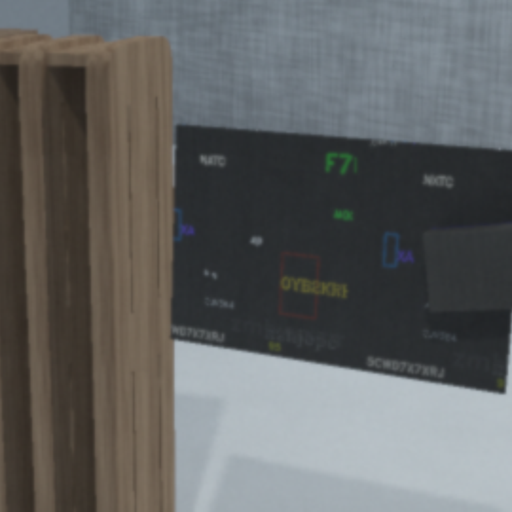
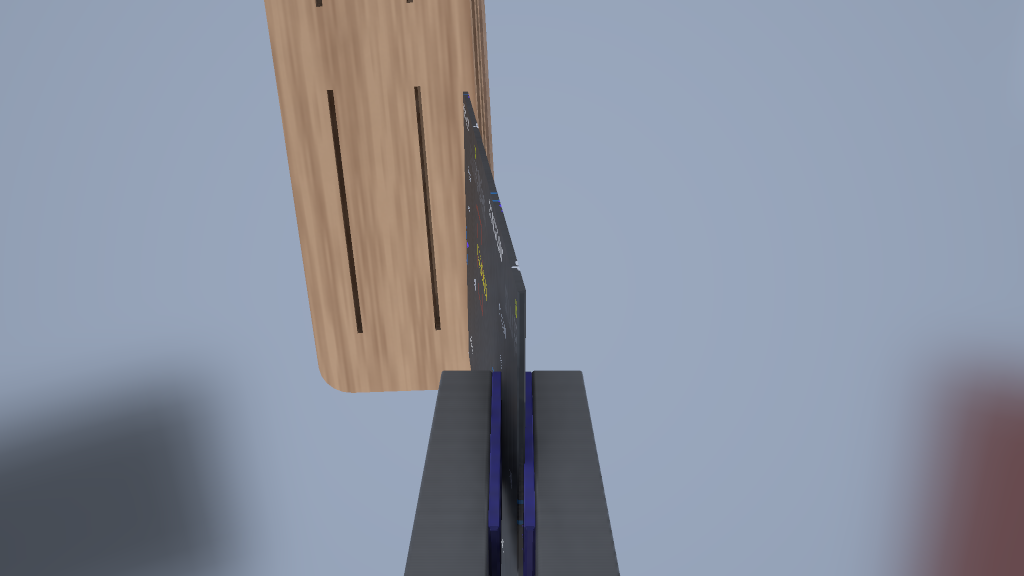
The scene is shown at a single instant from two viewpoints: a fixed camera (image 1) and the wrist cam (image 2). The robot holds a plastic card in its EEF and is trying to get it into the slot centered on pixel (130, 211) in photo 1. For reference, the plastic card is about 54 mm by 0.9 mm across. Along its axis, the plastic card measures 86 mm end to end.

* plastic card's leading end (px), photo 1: (173,233)
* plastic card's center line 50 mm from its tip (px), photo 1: (361,256)
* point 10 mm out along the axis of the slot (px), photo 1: (166,214)
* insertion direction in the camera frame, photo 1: [-0.89, -0.12, 0.44]
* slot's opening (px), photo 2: (428,215)
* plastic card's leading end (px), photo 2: (468,230)
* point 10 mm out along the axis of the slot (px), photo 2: (424,233)
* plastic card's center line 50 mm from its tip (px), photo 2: (492,355)
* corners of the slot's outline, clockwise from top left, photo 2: (414,91), (420,91), (440,325), (434,325)
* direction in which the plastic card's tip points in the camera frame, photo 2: [-0.11, -0.42, 0.90]
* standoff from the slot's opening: 16 mm
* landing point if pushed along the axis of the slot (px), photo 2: (471,201)
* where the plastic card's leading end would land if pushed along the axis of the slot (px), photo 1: (115,229)

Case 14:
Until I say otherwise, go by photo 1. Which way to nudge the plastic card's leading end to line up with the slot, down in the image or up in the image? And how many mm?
up, 5 mm

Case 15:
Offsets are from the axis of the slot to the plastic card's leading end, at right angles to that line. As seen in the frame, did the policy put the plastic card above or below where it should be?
Below

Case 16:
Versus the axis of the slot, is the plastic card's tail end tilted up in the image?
no

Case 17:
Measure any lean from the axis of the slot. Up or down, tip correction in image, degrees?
Down 2.1°

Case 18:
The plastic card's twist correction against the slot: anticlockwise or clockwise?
The twist correction is anticlockwise.

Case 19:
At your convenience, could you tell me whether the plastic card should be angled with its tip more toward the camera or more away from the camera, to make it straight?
Toward

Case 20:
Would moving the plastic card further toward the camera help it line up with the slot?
No

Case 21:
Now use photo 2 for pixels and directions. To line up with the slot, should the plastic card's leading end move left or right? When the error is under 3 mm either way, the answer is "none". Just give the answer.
left

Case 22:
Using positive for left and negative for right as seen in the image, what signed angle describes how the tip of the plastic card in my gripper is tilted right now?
6.1°

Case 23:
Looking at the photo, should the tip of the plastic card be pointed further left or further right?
It should be pointed further right.

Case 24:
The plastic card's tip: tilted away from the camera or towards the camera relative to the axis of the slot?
away

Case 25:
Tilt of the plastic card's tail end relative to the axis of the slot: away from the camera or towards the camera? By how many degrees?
towards, 2.1 degrees
